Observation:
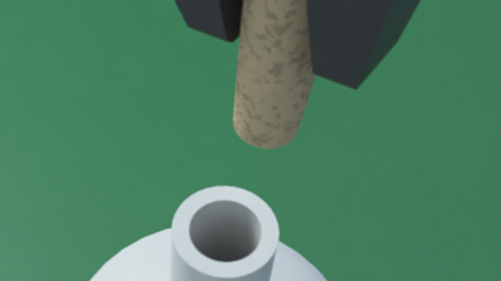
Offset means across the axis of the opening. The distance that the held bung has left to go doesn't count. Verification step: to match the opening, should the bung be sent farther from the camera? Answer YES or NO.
NO
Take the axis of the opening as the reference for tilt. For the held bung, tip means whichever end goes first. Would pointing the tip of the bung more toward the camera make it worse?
Yes
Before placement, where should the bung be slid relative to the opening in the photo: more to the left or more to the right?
It should be slid more to the left.
